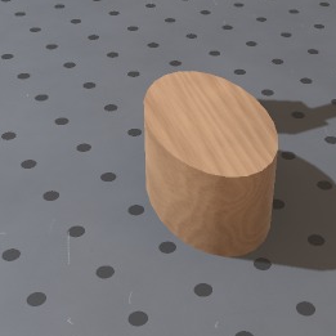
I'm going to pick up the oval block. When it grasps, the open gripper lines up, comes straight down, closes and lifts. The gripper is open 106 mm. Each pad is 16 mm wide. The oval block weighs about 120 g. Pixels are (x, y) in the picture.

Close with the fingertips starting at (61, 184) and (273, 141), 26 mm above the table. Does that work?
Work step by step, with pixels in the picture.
Way in: clear.
The fingers overlap it by 19 mm from their tips.
Width at the pads: 57 mm
Once gripped, the pads press on it head-on.
Weight: about 120 g
Center of mass: (207, 157), 2 mm horizontally from the middle of where it's gripped
The pads can hold that.
Answer: Yes.
